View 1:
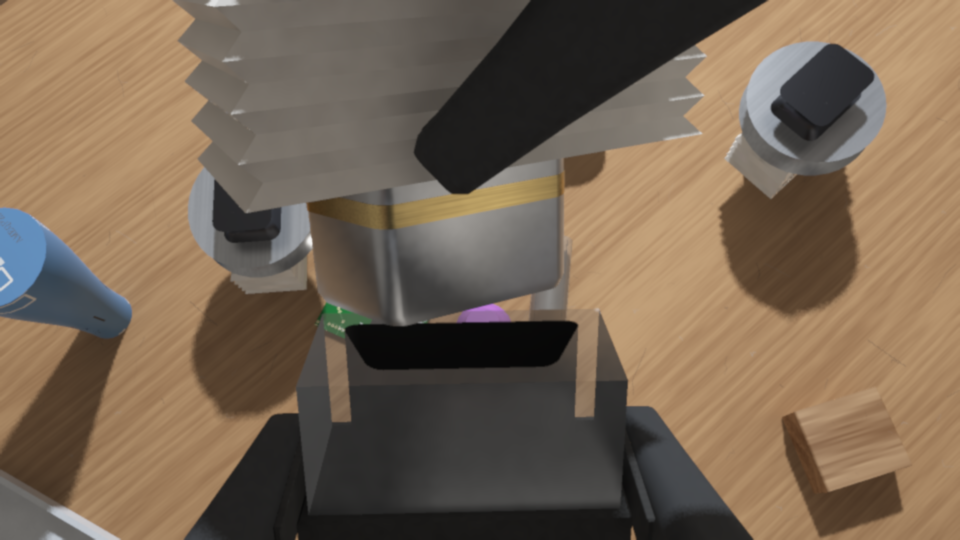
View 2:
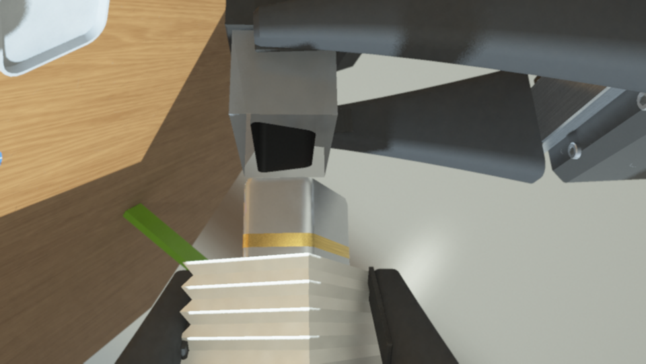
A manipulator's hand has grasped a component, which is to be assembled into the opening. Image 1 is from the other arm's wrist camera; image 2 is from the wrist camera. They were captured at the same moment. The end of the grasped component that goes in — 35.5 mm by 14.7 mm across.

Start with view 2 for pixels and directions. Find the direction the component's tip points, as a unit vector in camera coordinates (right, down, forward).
[-0.01, -0.96, 0.28]
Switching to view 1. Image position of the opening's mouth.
(461, 344)
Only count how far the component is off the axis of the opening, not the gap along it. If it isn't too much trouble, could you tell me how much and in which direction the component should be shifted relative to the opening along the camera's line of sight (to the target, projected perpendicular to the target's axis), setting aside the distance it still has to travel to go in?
5.0 mm away from the camera
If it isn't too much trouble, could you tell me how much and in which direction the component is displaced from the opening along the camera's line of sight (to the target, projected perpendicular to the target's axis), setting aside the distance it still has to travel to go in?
5.0 mm toward the camera
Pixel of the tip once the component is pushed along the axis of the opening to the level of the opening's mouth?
(460, 360)
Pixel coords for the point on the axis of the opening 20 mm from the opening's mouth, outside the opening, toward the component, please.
(459, 213)
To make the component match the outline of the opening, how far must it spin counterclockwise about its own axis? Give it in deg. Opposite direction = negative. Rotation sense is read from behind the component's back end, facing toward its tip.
-26
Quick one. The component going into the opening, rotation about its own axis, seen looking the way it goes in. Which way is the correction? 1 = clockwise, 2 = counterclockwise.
1
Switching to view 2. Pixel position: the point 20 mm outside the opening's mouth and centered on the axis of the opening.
(283, 227)
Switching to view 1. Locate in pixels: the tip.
(458, 288)
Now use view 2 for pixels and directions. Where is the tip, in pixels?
(304, 192)
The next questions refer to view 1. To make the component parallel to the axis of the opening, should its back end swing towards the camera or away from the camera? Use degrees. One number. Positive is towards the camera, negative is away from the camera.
0
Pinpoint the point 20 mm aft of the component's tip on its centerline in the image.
(450, 143)
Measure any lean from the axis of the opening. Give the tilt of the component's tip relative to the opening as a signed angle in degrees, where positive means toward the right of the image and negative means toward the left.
+2°
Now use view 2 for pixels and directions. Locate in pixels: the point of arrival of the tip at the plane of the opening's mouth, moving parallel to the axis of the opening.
(304, 151)
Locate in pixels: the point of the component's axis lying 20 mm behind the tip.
(304, 273)
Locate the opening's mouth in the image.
(284, 150)
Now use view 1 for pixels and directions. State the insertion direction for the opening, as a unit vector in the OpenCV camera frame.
[0.01, 0.94, 0.35]
